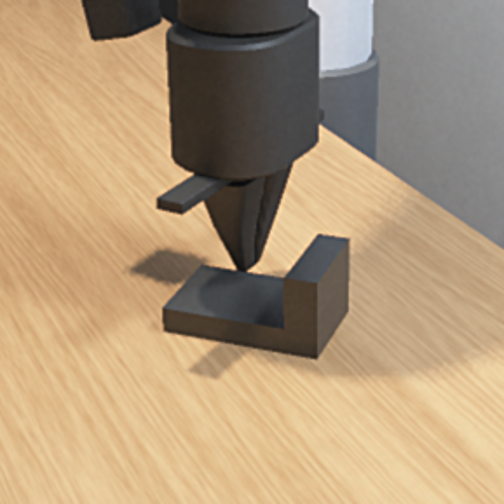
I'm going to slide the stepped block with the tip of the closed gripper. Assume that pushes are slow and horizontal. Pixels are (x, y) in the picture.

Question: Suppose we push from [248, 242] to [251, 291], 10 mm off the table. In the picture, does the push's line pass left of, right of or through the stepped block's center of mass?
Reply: Left of it

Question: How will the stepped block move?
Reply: It slides, and turns counterclockwise by about 20° (seen from above).
